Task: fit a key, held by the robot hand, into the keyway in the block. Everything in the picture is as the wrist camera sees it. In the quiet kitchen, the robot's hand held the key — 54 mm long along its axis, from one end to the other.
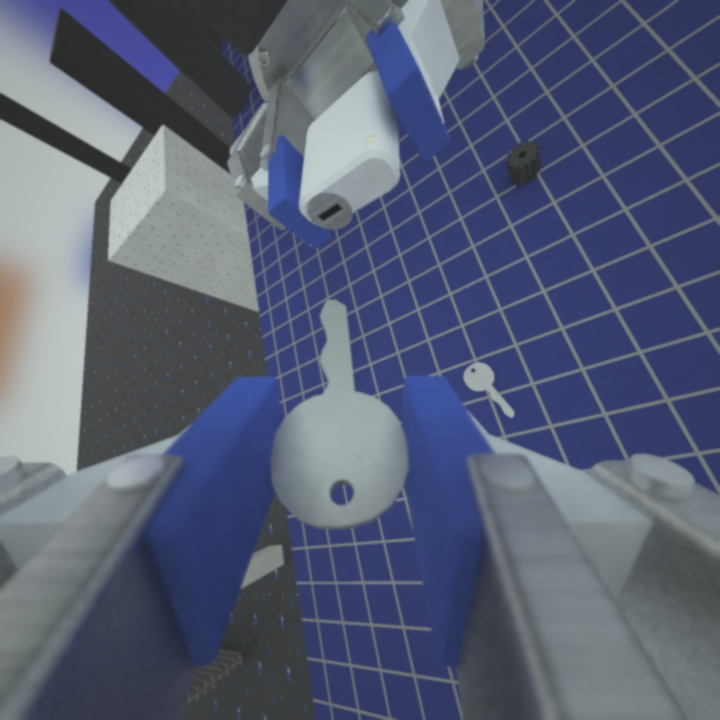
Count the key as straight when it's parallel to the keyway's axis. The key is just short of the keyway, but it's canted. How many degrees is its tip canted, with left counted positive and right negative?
+4.1°
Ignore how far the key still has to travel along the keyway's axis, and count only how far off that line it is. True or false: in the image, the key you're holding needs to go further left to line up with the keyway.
True
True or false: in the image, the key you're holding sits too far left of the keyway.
False
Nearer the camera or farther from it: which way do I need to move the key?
Nearer the camera.
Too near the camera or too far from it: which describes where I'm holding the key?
Too far from it.
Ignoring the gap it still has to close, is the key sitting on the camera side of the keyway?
No
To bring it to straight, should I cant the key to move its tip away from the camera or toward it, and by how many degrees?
Tip toward the camera, 20.2°
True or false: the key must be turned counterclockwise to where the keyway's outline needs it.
True
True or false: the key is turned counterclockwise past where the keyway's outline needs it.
False
